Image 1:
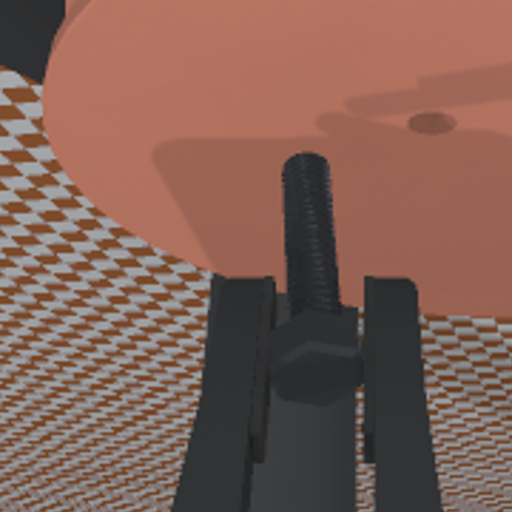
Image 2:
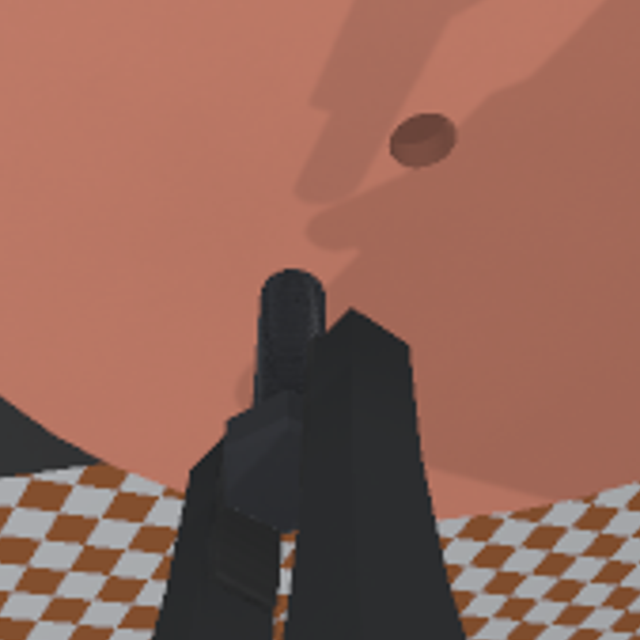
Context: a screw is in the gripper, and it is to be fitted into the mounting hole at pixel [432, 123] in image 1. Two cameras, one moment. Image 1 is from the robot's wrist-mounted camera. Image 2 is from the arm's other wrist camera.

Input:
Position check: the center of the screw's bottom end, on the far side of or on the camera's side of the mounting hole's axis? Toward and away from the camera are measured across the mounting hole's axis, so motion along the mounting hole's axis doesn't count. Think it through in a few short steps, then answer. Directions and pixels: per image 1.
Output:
Image 1: tip at [305, 168], mounting hole at [432, 123]
Image 2: tip at [292, 295], mounting hole at [423, 140]
Let g be the gap along the axis, d the offset away from image 1's camera, and s the offset to the right in image 1
s ≈ -15.9 mm
In image 1 it looks 4.9 mm out along the axis: 0.9 g + 0.44 d + 0.03 s = 4.9
In image 2 it looks -16.0 mm across the axis (right is positive): 0.52 d + 0.85 s = -16.0
Solving: g = 8.3 mm, d = -4.8 mm
So: camera's side
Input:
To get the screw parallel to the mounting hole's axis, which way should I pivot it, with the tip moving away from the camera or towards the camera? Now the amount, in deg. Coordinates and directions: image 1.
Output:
towards, 19 degrees
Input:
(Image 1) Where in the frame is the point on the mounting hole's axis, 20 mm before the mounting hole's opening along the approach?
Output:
[438, 280]
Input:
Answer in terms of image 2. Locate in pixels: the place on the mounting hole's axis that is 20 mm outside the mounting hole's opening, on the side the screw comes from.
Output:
[482, 293]
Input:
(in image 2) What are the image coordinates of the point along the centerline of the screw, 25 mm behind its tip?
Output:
[288, 458]
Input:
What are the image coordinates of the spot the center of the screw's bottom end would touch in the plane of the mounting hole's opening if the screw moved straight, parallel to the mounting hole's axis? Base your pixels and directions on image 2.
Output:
[276, 233]
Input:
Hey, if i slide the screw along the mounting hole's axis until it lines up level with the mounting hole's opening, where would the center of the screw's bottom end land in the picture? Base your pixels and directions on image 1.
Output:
[308, 105]
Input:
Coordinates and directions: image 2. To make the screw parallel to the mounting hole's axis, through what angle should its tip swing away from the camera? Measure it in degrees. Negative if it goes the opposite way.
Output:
-18
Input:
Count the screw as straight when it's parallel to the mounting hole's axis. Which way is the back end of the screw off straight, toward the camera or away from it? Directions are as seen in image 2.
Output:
Toward the camera, by 18°.
